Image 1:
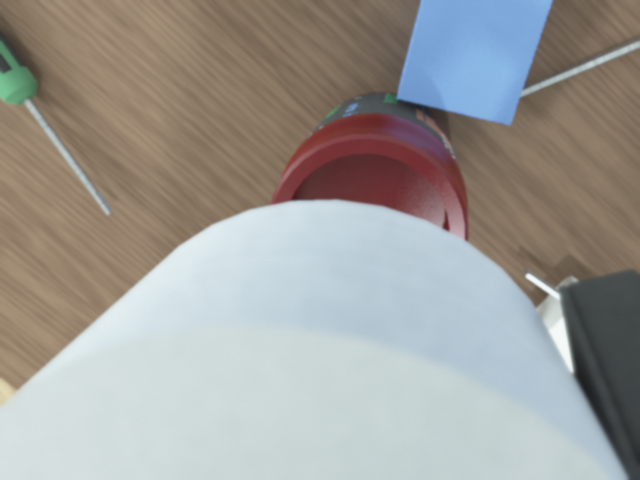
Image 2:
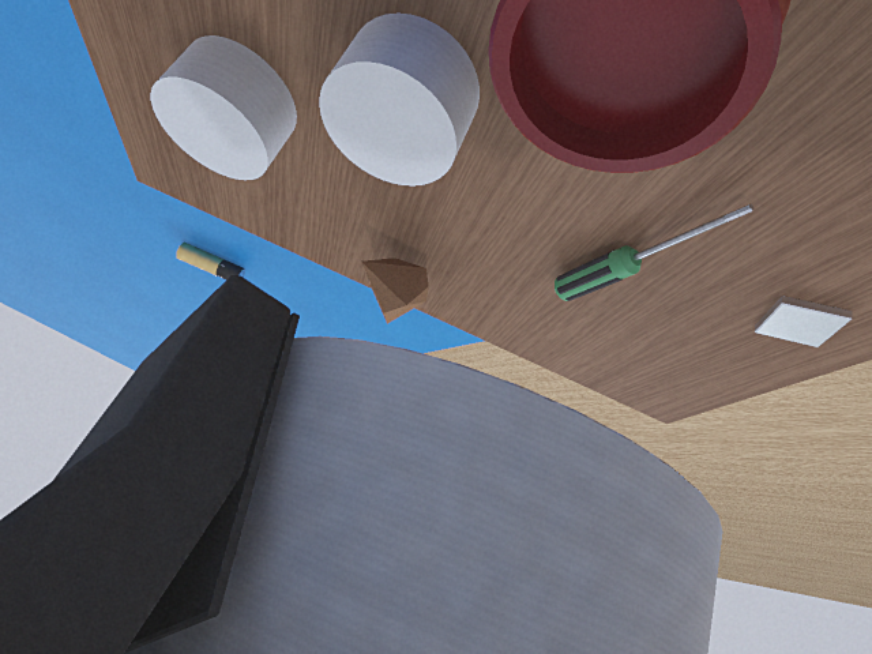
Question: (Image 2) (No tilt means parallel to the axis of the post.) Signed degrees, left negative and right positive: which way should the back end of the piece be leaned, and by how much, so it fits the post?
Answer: +2.1°

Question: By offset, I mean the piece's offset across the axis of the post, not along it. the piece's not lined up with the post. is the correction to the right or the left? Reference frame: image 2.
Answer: to the right

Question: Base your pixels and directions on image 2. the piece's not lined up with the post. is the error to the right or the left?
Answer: to the left

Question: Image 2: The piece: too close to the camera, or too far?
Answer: Too far

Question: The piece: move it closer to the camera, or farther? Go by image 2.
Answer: Closer

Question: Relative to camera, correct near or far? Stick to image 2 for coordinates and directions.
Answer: Near
